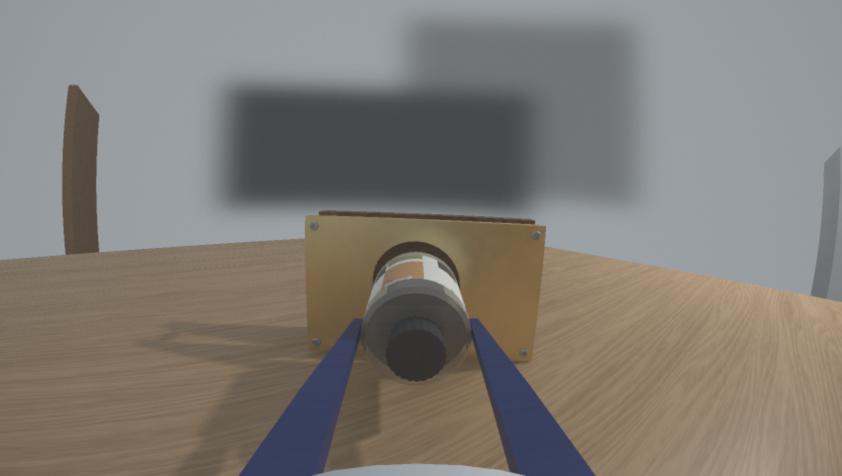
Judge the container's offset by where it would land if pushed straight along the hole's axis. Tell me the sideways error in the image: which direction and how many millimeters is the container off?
Right, 1.0 mm
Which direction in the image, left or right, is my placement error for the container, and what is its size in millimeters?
Right, 1.0 mm
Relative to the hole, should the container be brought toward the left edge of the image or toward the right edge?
It should be brought toward the left edge.
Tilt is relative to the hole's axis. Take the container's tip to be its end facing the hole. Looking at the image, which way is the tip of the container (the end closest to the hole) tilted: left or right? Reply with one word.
left
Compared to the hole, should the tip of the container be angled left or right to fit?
Right.
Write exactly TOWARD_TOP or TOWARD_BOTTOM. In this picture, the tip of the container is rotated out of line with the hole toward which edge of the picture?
TOWARD_TOP
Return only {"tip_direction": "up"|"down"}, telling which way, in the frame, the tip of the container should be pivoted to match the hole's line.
{"tip_direction": "down"}
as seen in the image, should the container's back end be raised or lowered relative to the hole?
it should be raised.
